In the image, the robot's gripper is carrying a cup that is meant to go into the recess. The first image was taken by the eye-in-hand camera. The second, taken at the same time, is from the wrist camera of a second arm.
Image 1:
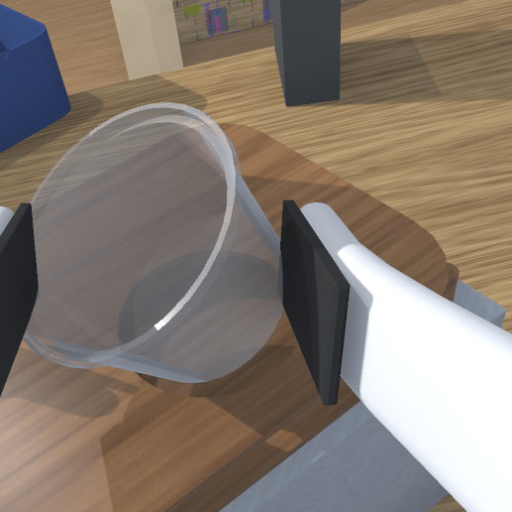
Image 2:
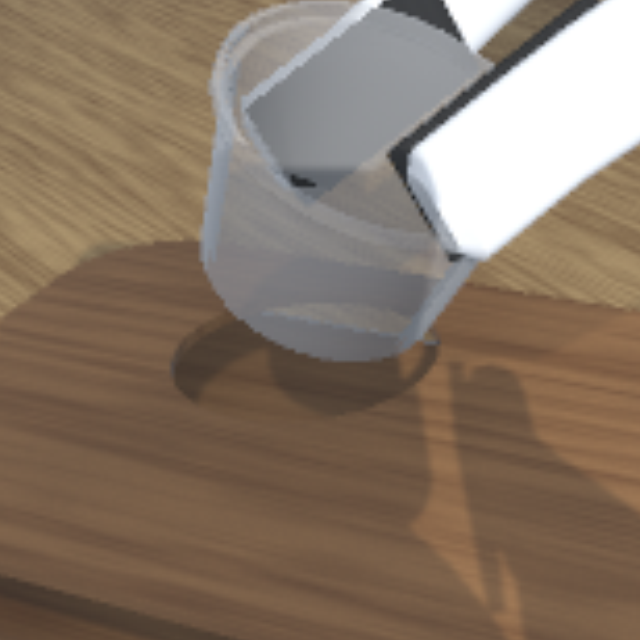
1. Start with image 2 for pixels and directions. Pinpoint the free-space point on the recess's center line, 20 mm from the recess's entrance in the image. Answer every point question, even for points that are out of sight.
(290, 223)

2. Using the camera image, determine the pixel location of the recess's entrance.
(304, 353)

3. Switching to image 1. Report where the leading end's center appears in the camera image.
(205, 293)

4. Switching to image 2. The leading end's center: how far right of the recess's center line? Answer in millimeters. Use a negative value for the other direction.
+3.4

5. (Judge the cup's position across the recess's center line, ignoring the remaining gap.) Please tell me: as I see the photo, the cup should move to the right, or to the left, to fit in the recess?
To the left

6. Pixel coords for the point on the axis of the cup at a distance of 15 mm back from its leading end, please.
(352, 190)

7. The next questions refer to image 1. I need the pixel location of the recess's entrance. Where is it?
(208, 316)

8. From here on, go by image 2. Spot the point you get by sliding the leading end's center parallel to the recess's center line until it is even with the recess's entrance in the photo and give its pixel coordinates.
(327, 343)

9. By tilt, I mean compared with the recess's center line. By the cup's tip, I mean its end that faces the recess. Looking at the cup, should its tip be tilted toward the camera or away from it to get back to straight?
toward

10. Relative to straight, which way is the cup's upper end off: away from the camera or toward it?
Its upper end is off toward the camera.

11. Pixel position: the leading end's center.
(320, 269)

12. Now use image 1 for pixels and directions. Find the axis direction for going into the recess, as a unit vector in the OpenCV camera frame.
[0.18, 0.71, 0.68]

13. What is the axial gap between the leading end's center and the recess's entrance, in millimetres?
11.6

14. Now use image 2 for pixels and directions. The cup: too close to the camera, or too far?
Too far

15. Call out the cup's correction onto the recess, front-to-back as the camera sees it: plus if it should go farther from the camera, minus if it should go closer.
-2.3 mm

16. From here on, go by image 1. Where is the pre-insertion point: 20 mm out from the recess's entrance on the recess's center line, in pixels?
(194, 246)

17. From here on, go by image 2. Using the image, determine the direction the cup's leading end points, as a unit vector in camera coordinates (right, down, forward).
[-0.29, 0.61, 0.74]

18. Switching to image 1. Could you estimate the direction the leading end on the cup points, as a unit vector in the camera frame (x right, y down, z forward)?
[0.58, 0.43, 0.69]

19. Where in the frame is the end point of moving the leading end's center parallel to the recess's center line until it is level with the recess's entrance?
(213, 331)
